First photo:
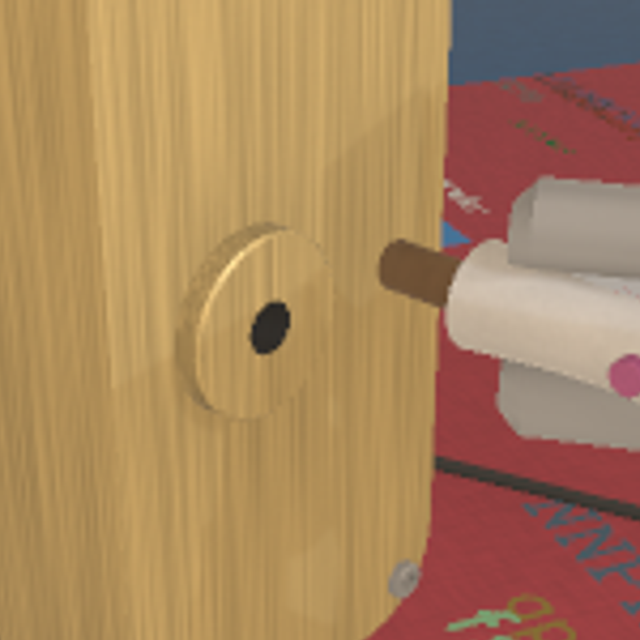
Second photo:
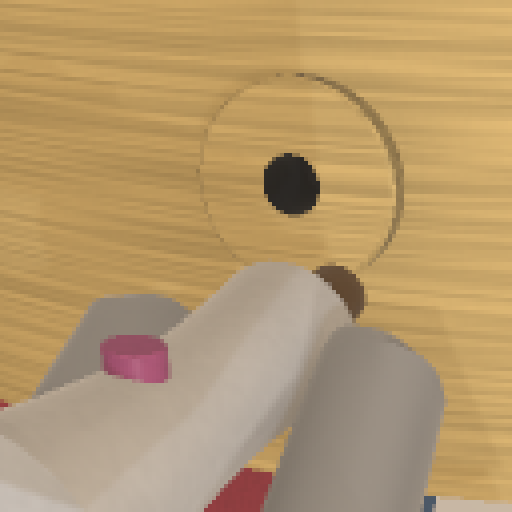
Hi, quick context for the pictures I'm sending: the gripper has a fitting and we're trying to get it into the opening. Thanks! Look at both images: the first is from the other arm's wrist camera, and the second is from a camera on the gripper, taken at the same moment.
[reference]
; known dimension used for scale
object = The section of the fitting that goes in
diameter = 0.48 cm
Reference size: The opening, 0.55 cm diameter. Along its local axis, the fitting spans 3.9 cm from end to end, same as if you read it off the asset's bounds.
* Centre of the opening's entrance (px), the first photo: (270, 328)
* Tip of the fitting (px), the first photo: (393, 263)
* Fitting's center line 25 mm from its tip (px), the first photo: (624, 345)
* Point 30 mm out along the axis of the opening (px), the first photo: (528, 433)
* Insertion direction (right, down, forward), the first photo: [-0.77, -0.30, 0.57]
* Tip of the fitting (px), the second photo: (336, 294)
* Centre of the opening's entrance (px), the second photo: (291, 184)
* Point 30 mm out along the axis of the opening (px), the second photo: (94, 261)
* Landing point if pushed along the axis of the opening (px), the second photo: (375, 263)
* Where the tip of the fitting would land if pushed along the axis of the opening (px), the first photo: (314, 235)

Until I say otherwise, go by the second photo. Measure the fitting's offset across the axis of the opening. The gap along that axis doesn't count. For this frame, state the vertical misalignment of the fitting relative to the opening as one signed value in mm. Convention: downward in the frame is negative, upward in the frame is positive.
-6 mm

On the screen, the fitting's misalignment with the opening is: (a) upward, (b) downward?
(b) downward
